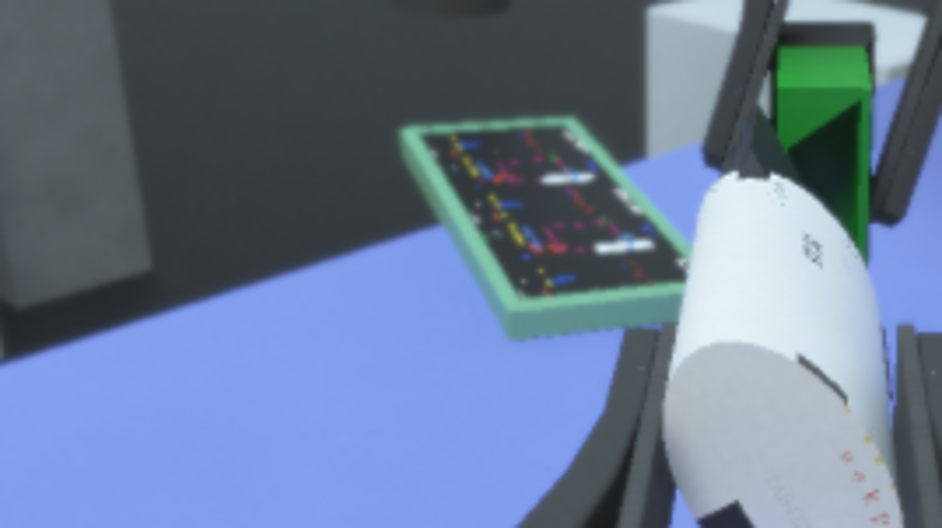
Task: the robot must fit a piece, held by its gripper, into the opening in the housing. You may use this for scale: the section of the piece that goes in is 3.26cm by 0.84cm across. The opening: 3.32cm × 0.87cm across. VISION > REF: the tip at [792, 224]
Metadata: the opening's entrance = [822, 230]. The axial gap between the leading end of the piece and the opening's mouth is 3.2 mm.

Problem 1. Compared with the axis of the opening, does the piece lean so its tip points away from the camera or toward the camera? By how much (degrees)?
0°

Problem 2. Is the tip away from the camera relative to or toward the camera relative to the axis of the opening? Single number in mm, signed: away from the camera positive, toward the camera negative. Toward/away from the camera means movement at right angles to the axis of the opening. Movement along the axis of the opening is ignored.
-2

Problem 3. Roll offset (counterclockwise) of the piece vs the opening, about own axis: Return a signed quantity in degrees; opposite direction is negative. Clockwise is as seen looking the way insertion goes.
29

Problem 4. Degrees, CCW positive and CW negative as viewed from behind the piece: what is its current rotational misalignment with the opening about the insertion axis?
29°
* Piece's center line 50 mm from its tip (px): [787, 411]
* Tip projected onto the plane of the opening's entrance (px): [792, 216]
